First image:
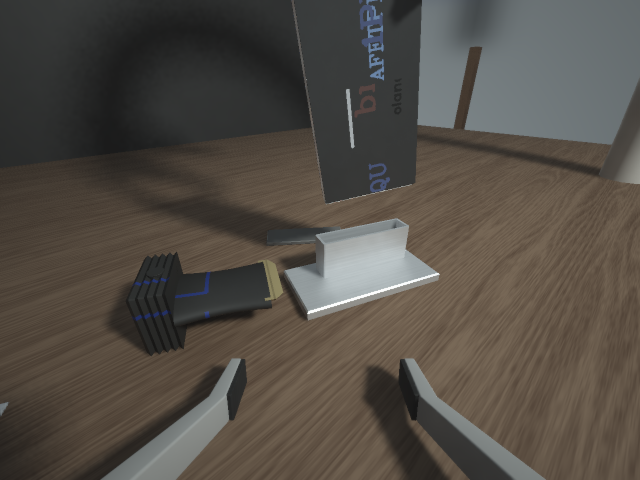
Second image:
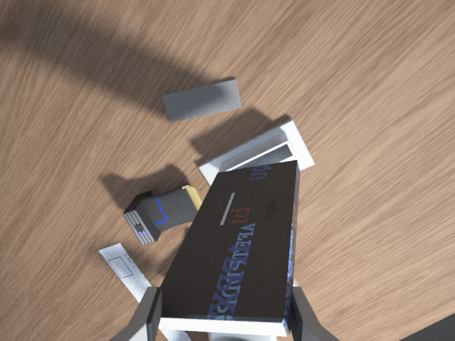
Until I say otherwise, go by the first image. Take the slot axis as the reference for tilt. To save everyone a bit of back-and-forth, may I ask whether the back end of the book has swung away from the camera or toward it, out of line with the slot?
Toward
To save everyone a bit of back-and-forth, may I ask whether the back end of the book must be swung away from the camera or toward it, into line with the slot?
Away
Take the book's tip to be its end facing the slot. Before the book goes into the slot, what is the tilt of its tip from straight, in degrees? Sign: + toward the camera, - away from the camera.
-7°
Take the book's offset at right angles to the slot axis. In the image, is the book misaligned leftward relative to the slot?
No
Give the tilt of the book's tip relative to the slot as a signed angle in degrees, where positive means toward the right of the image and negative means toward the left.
+7°
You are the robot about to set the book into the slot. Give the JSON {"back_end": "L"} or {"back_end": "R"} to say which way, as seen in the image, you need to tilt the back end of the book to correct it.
{"back_end": "R"}
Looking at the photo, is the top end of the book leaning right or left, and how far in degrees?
Left, 7°
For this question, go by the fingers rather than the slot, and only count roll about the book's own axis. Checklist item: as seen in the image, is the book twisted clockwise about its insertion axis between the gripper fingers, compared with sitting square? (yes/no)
No
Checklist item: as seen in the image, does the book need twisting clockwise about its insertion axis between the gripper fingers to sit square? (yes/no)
Yes
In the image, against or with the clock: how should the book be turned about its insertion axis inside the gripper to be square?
with the clock
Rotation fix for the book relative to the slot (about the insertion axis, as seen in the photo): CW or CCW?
CCW
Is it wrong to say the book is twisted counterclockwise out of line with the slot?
Yes
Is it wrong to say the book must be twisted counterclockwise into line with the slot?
No
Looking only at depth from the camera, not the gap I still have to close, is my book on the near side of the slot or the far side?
It's on the far side.
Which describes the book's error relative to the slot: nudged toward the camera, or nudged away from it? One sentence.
It's nudged away from the camera.
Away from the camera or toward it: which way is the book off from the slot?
away
